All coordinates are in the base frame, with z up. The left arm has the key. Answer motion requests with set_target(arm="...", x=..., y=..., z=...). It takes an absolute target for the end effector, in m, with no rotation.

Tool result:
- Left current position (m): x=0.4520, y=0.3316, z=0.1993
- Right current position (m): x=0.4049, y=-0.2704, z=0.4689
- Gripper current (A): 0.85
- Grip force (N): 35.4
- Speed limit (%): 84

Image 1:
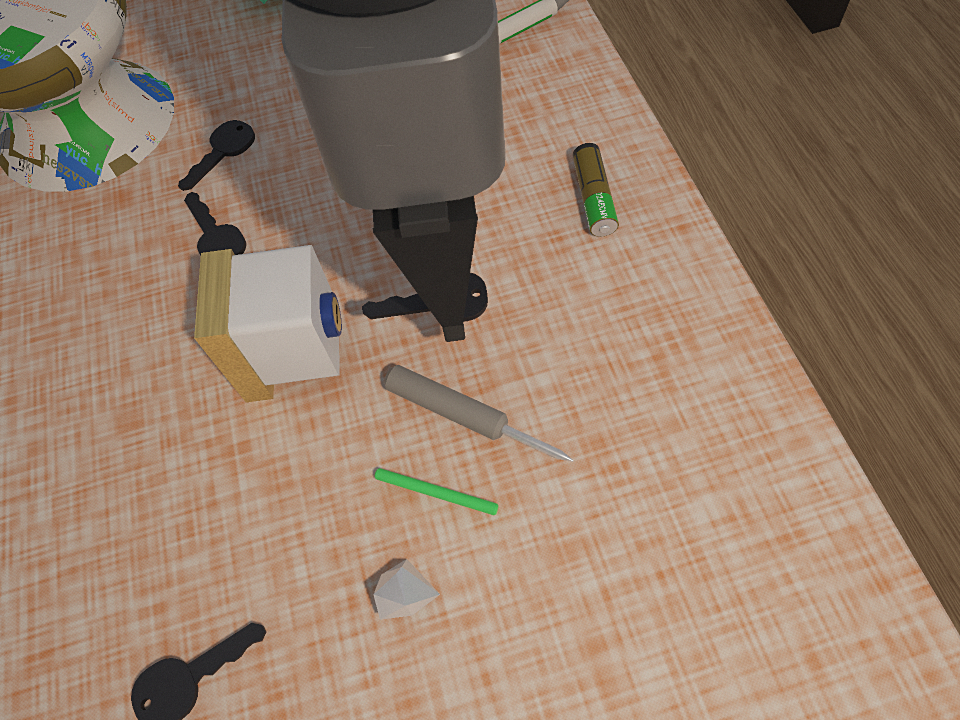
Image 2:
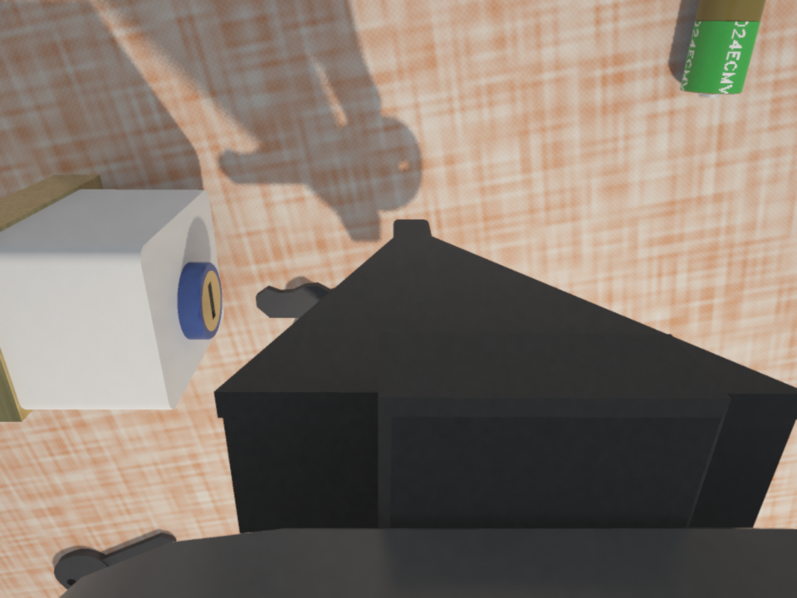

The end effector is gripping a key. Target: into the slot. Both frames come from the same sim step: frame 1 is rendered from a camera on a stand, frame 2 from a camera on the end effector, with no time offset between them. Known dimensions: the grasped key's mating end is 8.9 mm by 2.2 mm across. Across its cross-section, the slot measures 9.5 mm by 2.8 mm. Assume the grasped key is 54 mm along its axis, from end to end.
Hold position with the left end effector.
set_target(arm="left", x=0.4520, y=0.3316, z=0.1993)
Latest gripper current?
0.85 A
